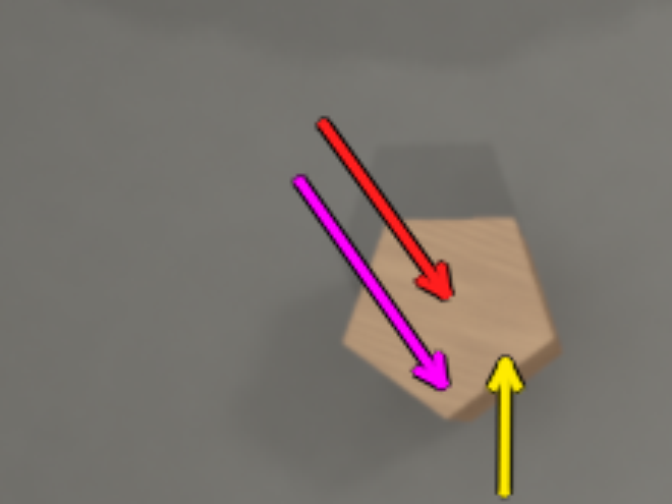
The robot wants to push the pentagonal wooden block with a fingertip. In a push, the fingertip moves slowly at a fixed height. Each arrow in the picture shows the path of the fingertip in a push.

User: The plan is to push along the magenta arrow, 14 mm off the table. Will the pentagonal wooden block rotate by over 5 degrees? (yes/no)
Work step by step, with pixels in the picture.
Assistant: The push goes from (299, 180) to (442, 383).
In the picture, it goes mostly down.
The center of mass is at (461, 316).
The push's line passes left of the center of mass.
Pushing down, left of the center of mass, turns it counterclockwise.
Answer: yes
